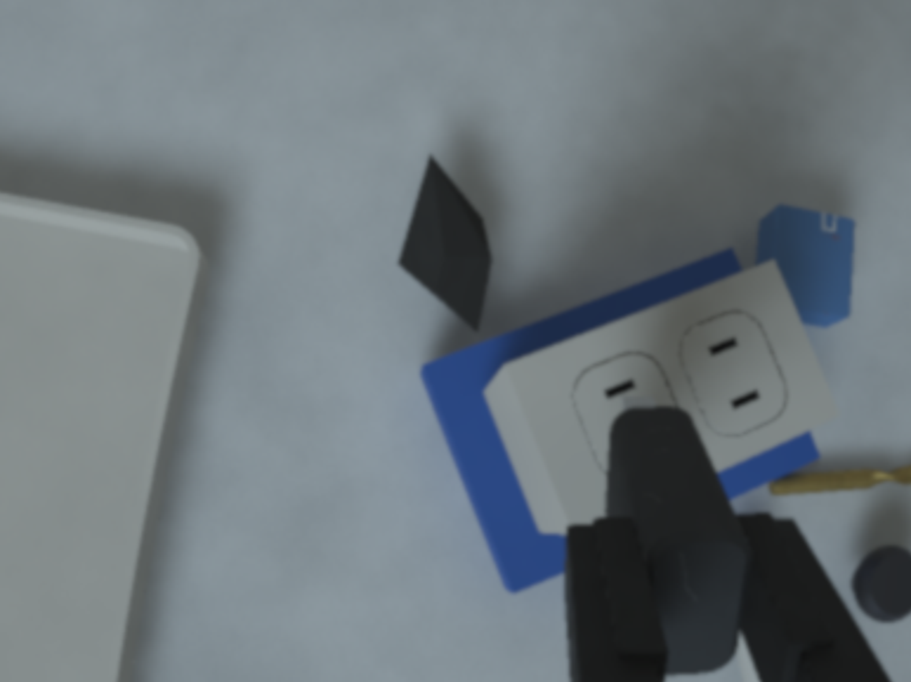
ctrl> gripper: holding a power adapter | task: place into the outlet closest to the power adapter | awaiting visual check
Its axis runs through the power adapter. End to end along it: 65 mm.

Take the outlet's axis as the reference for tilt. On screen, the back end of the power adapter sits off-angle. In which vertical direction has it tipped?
Down

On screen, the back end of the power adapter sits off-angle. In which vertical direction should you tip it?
Up

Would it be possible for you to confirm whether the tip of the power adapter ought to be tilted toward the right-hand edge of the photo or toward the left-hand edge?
It ought to be tilted toward the left-hand edge.

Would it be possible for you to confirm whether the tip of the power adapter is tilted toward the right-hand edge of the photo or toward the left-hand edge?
It is tilted toward the right-hand edge.

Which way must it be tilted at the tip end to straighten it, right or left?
left

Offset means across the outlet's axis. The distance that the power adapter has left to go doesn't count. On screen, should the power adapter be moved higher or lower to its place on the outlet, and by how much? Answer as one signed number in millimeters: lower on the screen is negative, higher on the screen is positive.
+3.2 mm

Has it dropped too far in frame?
Yes

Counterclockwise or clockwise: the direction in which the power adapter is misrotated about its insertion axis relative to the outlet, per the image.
clockwise

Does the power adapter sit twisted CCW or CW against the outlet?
It sits twisted 20° CW.

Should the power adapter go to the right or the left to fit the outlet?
It should go to the right.

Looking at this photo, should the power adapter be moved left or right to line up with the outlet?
It should be moved right.
